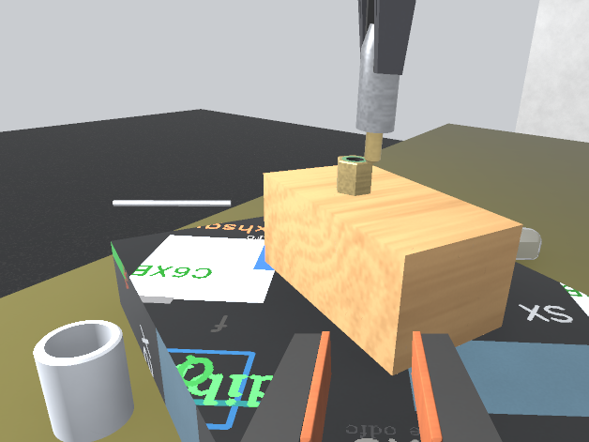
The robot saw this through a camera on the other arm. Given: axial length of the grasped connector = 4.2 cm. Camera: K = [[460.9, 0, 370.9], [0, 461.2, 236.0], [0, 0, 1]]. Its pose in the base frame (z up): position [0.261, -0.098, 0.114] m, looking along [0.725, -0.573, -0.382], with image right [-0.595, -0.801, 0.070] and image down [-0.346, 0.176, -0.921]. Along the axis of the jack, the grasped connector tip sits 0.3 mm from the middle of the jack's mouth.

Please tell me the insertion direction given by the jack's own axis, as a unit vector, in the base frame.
[0.00, 0.00, -1.00]

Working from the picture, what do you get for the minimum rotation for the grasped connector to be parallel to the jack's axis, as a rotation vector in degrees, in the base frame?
[2, 3, 0]

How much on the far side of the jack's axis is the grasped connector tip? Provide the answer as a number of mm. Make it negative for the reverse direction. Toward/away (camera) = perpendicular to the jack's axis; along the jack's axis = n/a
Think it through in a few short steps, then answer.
Bottom at [372, 161], jack at [355, 159]
Gap along the axis ≈ 0.3 mm
Pushed straight in, it lands at [372, 162]
Its miss has a component of 1.9 px toward the camera
Scale that way ≈ 0.69 px/mm
Offset = 1.9 / 0.69 = 2.8 mm
Answer: -2.8

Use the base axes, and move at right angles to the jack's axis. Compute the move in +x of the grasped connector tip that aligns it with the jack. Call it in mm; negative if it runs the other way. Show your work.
Move right ≈ -5.8 mm, along [-0.60, -0.80, 0.00]
Move away from the camera ≈ 2.8 mm, along [0.80, -0.60, 0.00]
x: -5.8 × -0.6 + 2.8 × 0.8 = 5.7 mm
Answer: 5.7

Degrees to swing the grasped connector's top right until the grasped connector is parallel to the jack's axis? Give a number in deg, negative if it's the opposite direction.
-1

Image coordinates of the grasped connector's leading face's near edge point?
[372, 163]

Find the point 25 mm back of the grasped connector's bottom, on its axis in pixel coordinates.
[378, 83]

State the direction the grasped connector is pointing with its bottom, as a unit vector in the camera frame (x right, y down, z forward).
[-0.08, 0.89, 0.44]

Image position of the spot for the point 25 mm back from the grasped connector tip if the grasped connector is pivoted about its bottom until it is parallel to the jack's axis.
[377, 83]
